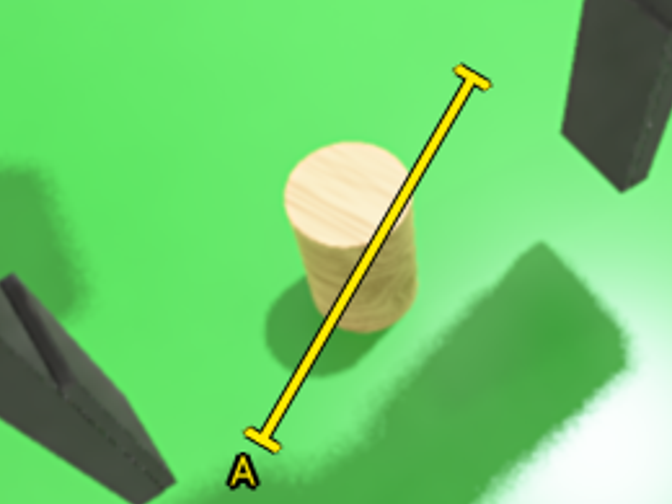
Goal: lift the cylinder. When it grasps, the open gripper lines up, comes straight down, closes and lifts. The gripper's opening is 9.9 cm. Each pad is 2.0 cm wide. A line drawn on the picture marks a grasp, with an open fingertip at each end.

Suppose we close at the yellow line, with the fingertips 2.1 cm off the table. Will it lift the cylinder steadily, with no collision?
Yes
